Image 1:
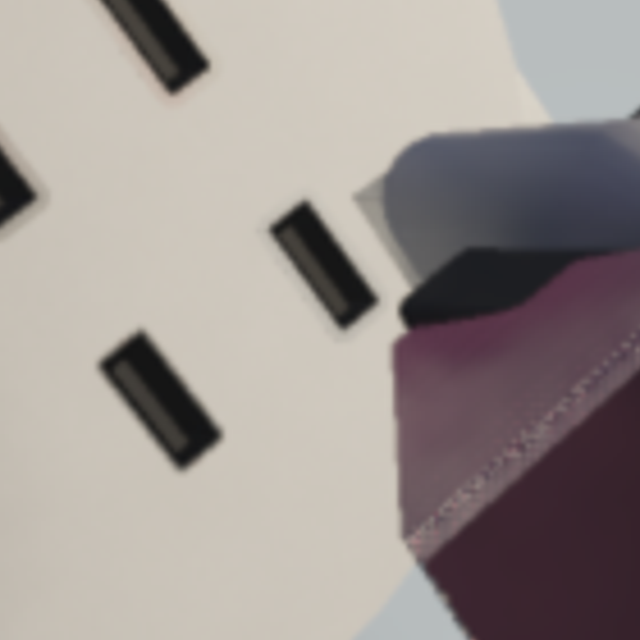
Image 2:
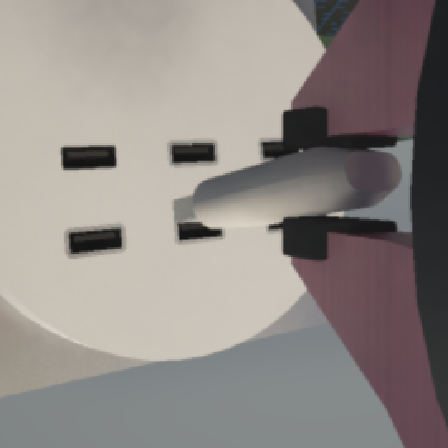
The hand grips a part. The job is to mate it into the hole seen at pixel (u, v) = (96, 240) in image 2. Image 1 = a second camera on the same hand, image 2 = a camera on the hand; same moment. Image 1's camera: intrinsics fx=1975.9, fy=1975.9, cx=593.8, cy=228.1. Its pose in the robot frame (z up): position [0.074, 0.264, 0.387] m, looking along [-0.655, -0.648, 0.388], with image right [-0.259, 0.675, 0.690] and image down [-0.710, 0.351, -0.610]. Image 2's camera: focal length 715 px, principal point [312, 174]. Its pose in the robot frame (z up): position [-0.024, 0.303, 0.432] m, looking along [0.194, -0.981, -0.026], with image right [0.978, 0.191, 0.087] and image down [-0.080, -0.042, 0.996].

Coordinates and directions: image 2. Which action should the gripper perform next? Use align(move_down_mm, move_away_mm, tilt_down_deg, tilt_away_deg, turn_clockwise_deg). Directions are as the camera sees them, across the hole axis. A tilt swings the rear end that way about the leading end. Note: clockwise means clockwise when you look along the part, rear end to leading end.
align(5.6, -6.7, 5, -2, -3)
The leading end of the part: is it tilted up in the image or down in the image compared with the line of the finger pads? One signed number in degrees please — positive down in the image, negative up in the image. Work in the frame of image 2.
9
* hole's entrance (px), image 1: [324, 265]
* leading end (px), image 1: [417, 246]
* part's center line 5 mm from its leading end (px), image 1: [441, 248]
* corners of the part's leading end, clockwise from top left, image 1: [349, 196], [398, 161], [483, 295], [436, 330]
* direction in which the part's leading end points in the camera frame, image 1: [-0.41, -0.02, 0.91]
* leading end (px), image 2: [200, 210]
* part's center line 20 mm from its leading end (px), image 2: [258, 197]
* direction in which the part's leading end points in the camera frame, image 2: [-0.62, 0.15, 0.77]
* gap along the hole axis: 39 mm
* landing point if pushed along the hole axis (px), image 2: [123, 215]
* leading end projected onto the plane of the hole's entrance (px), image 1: [237, 239]
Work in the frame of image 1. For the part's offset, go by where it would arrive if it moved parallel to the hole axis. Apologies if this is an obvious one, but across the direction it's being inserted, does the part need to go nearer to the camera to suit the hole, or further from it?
further
